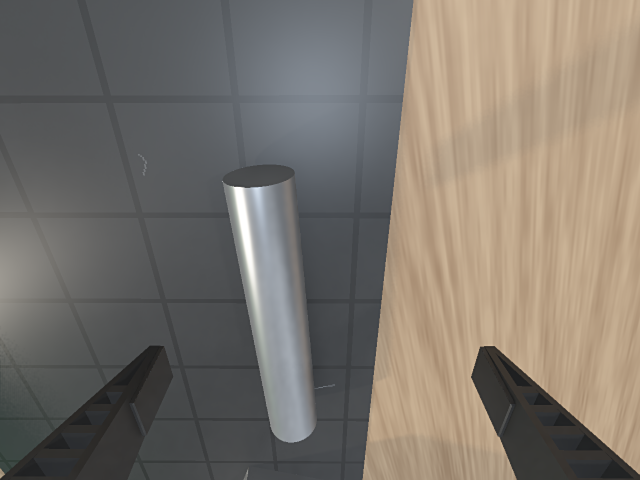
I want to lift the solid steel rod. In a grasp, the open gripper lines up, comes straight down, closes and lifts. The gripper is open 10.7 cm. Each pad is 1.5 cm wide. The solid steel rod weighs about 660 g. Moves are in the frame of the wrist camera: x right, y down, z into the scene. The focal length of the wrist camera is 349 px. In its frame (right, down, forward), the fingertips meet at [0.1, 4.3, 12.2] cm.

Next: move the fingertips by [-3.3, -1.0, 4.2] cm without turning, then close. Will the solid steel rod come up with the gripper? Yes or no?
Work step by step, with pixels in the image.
Open fingertips: [138, 307] and [365, 308]
Their height above the table: 1.2 cm
Way in: clear.
The fingers overlap it by 1.5 cm from their tips.
Width at the pads: 2.7 cm
Once gripped, the pads press on it head-on.
Weight: about 660 g
Center of mass: [280, 323], 0.8 cm horizontally from the middle of where it's gripped
The pads can hold that.
Answer: Yes

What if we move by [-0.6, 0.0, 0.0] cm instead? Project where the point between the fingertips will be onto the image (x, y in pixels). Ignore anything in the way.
[304, 361]

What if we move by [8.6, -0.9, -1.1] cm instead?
[593, 344]

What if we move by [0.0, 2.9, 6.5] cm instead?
[321, 372]

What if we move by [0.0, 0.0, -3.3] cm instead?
[322, 406]
